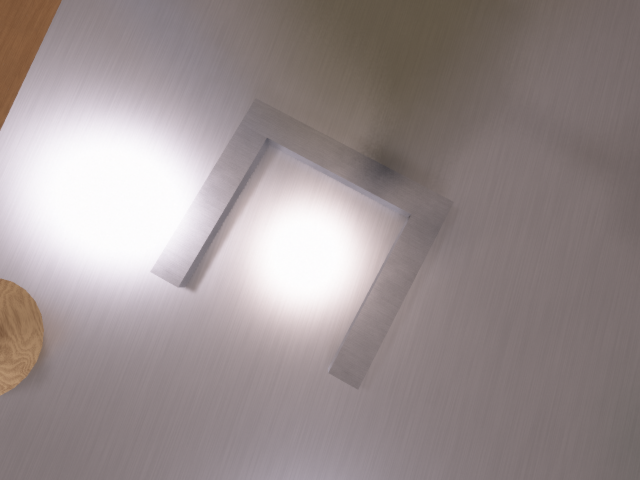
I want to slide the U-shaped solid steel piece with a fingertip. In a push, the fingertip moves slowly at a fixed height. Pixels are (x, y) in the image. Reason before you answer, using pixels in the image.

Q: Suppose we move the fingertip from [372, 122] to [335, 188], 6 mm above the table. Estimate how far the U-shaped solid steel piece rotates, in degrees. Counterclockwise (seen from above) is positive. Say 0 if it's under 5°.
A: Center of mass: [316, 216]
Looking along the push, its line passes 2 mm left of the center of mass.
That leaves almost no lever to turn it.
Answer: 0
